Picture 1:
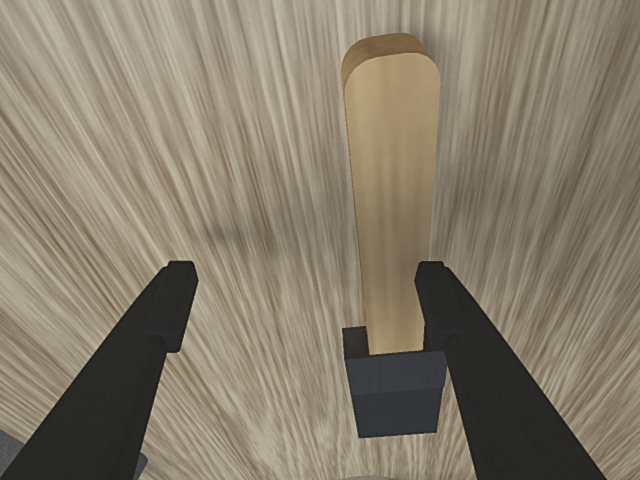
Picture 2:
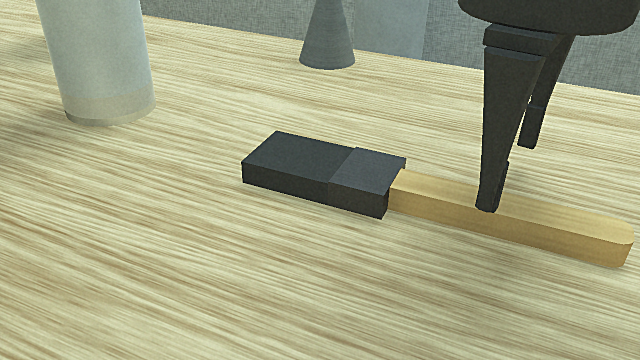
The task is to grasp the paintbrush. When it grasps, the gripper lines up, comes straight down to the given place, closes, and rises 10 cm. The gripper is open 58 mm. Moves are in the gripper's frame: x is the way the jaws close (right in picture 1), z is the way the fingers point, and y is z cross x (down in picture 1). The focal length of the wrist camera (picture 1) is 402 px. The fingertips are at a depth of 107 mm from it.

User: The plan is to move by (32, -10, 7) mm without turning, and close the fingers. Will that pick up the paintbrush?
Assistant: Yes

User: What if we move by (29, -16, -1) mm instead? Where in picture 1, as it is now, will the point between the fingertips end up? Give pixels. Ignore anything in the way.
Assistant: (430, 229)
